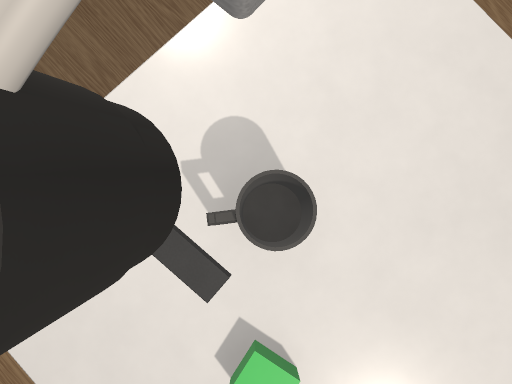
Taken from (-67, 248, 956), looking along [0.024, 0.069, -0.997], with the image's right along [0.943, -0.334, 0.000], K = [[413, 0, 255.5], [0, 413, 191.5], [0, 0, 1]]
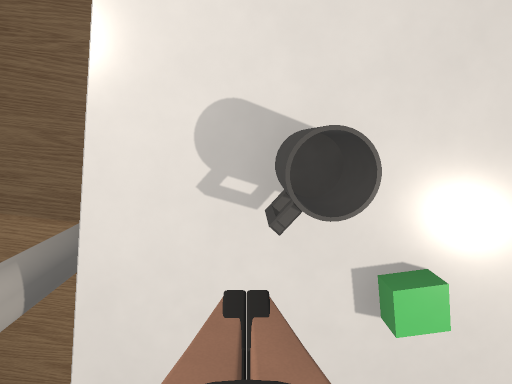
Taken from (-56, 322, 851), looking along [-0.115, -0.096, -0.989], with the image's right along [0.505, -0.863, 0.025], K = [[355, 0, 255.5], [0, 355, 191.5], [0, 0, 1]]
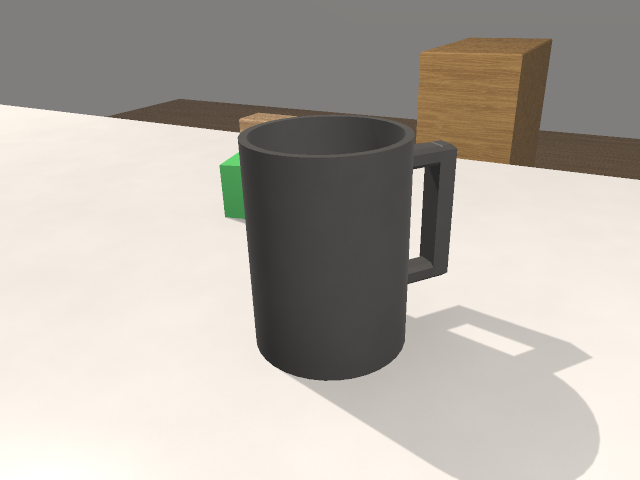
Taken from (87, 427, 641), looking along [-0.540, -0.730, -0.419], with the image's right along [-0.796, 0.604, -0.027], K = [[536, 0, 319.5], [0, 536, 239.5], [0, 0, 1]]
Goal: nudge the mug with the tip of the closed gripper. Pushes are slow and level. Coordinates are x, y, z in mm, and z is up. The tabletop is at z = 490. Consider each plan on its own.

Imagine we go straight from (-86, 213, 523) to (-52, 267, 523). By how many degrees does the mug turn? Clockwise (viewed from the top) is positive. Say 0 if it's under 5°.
19

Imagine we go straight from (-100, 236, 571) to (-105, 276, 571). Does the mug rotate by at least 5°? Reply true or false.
true
